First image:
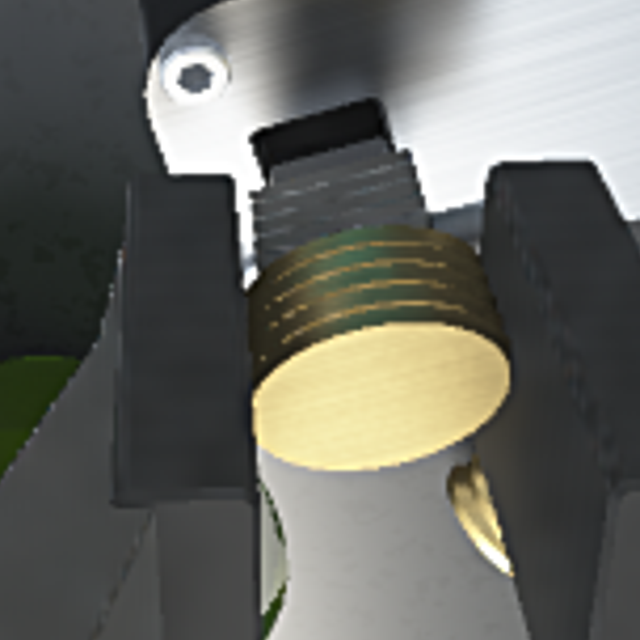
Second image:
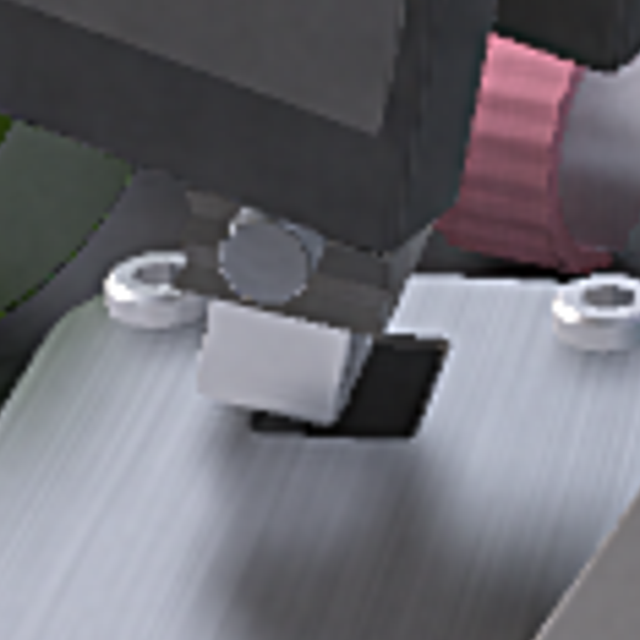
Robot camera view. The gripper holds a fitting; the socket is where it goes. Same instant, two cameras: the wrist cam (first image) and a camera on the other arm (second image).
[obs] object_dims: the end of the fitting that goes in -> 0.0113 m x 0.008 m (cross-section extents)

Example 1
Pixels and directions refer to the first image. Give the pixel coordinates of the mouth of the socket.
[324, 152]

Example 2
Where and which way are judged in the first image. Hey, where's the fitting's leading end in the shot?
[335, 186]

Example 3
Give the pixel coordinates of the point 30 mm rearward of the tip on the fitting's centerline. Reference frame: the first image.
[371, 369]

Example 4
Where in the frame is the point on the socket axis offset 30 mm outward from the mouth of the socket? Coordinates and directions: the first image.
[374, 387]

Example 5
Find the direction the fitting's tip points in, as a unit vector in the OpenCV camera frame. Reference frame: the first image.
[0.04, -0.51, 0.86]

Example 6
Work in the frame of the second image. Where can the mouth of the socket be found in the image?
[352, 383]

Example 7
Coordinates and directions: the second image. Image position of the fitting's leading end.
[286, 366]

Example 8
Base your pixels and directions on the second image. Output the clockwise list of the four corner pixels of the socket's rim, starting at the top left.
[299, 333], [444, 340], [407, 437], [254, 428]

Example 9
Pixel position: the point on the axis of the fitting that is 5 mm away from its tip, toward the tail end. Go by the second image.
[300, 288]

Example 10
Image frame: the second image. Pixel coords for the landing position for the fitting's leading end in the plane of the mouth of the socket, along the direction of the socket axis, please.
[287, 381]

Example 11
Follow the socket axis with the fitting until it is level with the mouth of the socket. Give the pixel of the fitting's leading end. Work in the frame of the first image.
[334, 180]

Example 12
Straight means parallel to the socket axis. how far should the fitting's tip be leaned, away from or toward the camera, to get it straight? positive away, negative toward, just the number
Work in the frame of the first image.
-12°

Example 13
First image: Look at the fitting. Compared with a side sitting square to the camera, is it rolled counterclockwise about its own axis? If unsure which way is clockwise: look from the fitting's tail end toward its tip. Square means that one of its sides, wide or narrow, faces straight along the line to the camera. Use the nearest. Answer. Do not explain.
Yes

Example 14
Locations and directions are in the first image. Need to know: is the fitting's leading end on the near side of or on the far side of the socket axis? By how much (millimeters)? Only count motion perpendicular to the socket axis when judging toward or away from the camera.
Far side, 3.7 mm

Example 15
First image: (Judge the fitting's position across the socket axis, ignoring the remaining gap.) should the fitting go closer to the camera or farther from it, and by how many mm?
closer to the camera, 3.7 mm

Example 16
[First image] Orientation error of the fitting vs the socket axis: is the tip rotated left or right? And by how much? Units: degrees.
0 deg

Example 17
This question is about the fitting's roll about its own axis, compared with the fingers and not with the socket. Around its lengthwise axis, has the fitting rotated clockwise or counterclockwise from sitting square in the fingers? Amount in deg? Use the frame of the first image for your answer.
Counterclockwise, 15 deg
